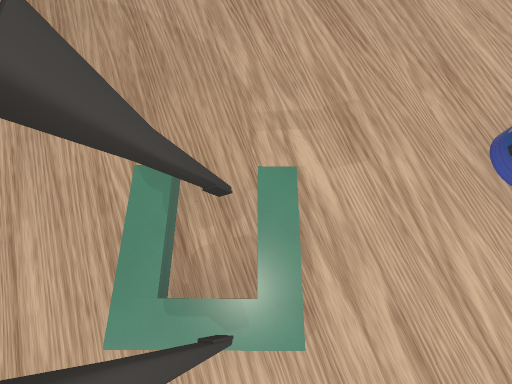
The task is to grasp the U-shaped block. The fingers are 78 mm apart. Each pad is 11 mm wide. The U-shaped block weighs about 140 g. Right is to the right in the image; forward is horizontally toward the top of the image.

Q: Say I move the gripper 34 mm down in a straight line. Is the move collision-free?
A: No
